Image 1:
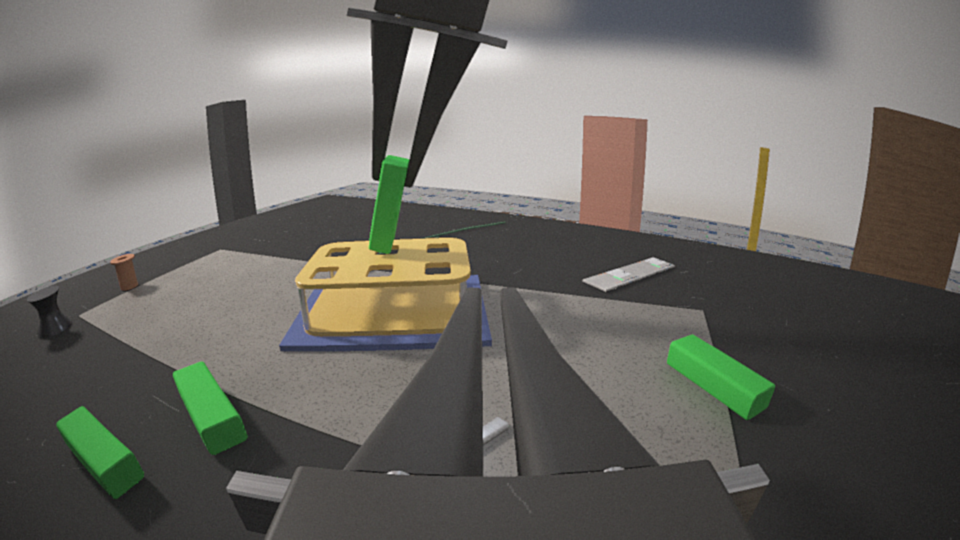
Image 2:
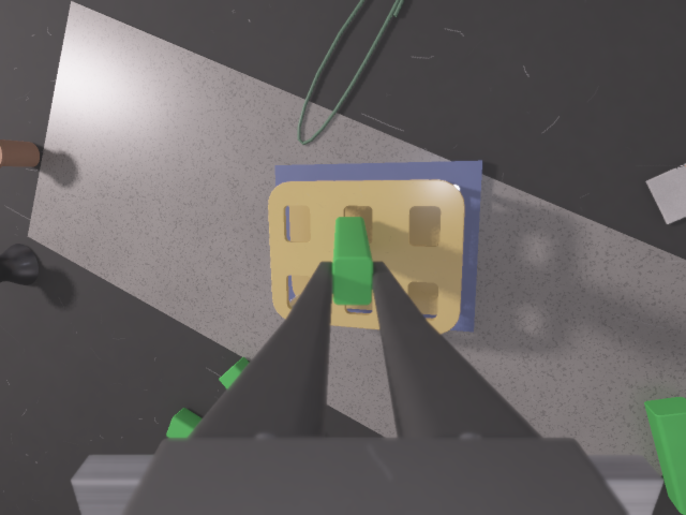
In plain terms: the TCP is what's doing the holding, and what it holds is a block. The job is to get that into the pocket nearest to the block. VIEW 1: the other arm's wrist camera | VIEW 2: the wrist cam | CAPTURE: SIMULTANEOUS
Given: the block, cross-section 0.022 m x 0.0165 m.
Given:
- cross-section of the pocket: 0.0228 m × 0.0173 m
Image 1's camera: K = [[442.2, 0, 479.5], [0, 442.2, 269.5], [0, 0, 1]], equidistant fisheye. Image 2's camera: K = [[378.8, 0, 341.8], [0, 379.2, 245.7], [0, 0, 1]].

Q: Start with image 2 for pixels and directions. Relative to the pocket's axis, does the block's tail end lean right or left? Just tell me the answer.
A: right

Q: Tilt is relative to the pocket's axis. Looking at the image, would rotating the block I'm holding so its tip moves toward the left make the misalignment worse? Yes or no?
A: Yes

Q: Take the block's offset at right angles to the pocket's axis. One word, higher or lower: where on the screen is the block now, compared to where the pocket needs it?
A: lower

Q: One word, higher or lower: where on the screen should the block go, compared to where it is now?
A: higher

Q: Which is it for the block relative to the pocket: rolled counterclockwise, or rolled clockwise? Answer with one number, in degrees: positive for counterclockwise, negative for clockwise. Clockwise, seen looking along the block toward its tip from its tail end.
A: -1.8

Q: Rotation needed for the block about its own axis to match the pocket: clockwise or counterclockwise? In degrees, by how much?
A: 1.8° counterclockwise

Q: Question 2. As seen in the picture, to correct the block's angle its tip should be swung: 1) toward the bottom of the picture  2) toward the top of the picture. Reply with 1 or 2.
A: 1

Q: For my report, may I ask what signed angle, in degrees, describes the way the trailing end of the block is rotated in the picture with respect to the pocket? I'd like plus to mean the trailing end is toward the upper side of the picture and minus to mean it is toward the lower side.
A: -8.8°

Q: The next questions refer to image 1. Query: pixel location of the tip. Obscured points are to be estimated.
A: (381, 245)

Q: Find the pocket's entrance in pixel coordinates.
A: (387, 249)

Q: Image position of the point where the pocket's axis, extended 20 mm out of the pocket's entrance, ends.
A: (385, 224)

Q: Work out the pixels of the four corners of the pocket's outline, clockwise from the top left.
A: (378, 245), (400, 244), (397, 254), (374, 255)

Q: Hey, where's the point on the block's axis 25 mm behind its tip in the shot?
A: (386, 215)

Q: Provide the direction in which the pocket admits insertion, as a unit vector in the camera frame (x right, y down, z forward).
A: [0.01, 0.93, 0.36]

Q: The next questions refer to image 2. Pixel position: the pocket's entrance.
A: (358, 225)

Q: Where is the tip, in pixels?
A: (349, 234)

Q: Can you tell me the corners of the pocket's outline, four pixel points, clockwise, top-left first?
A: (343, 205), (372, 205), (372, 244), (343, 243)

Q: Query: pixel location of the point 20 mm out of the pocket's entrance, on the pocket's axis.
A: (350, 229)

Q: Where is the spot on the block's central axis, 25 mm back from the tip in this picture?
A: (350, 249)

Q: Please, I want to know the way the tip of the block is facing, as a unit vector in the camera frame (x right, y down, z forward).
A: [0.00, -0.32, 0.95]

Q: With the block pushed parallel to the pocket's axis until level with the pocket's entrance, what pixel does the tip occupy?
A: (351, 233)

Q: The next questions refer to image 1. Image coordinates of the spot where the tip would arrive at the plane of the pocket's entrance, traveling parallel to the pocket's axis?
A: (381, 252)
